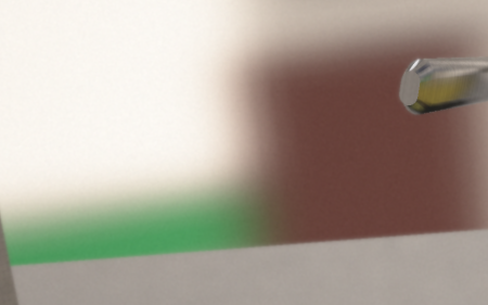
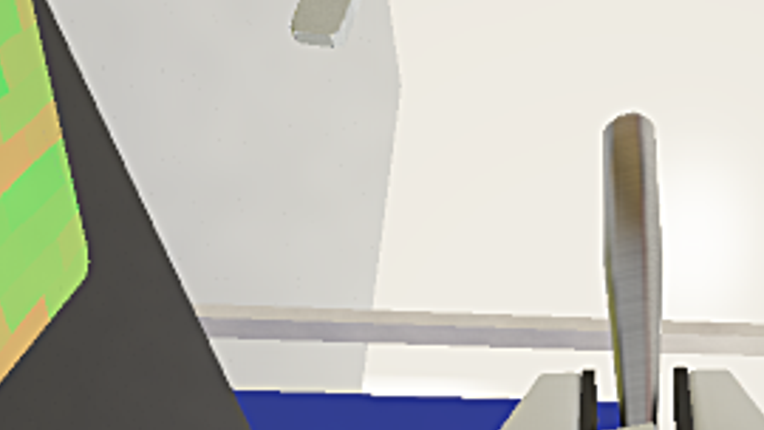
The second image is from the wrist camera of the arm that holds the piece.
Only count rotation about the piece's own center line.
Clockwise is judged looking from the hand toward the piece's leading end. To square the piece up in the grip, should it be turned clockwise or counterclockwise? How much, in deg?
Clockwise, 13°
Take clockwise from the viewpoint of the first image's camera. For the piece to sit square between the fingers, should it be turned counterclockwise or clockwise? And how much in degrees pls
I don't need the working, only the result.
Counterclockwise, 13°
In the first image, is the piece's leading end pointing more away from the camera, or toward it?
Toward
